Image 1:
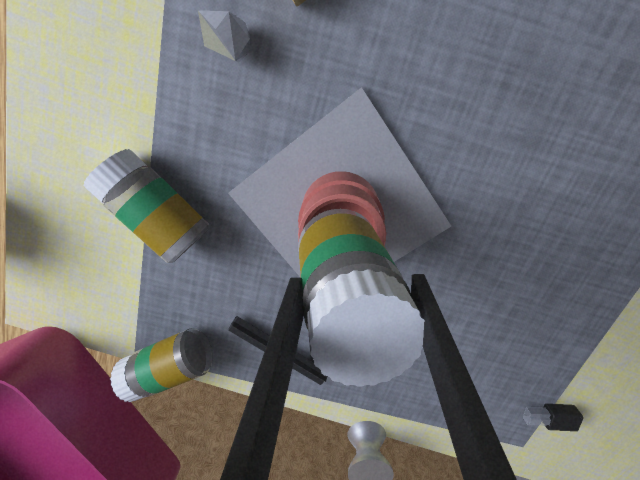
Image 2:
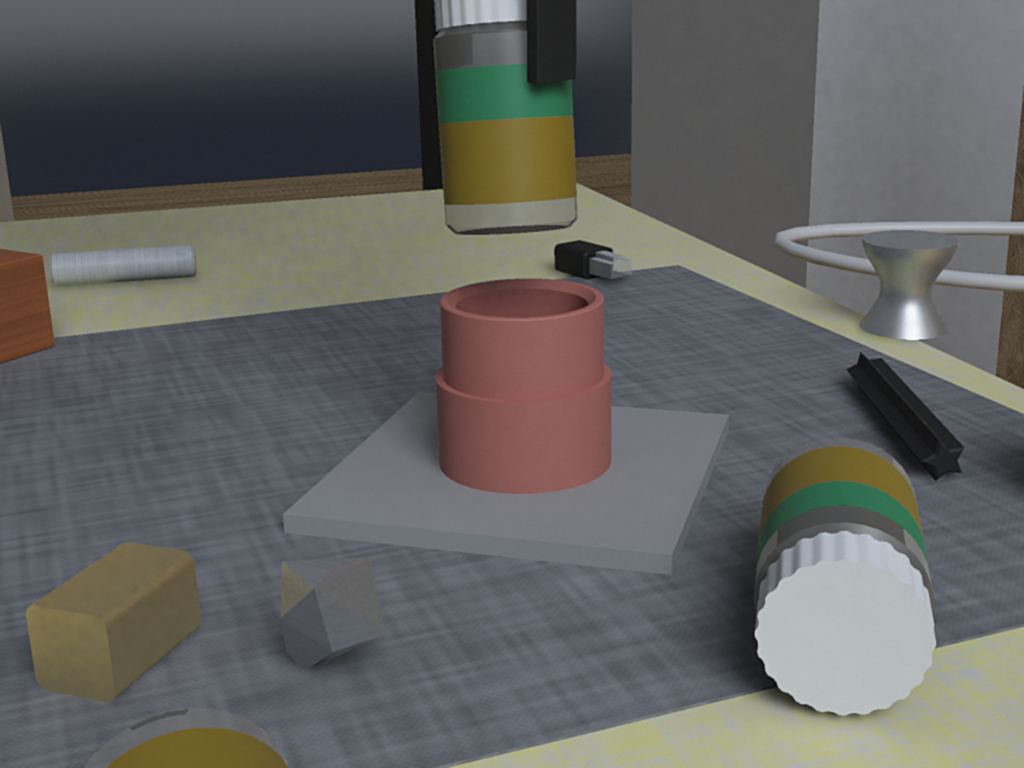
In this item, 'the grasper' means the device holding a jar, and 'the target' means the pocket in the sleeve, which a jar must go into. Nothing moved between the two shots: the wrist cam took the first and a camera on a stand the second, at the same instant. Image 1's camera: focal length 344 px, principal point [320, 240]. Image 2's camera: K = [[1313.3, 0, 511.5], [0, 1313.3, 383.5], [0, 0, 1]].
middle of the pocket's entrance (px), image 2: [521, 297]
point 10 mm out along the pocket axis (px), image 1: [342, 245]
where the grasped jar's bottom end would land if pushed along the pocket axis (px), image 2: [514, 302]
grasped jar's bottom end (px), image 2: [512, 229]
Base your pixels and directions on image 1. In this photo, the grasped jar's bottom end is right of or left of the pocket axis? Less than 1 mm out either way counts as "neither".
left
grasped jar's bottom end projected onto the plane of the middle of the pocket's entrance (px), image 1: [336, 228]
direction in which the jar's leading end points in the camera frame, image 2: [0.06, 0.98, 0.18]
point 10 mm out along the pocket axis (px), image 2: [520, 260]
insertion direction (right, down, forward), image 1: [0.04, -0.37, 0.93]
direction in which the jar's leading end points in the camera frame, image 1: [-0.09, -0.42, 0.90]
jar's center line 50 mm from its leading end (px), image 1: [360, 316]
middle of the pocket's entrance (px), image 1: [342, 237]
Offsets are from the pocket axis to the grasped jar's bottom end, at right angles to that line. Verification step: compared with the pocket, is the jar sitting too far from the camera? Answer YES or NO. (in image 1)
NO
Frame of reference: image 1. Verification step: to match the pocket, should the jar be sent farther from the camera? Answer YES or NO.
YES
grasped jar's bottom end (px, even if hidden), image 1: [337, 243]
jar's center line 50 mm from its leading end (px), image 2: [500, 25]
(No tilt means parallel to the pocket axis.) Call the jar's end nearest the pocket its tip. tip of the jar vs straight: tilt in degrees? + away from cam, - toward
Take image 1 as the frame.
-4°
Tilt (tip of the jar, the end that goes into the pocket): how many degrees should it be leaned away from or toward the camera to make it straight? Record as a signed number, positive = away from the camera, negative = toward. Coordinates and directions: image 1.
4°
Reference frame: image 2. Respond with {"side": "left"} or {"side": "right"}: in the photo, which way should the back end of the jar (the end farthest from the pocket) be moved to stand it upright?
{"side": "right"}
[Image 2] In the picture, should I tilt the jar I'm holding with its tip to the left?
Yes
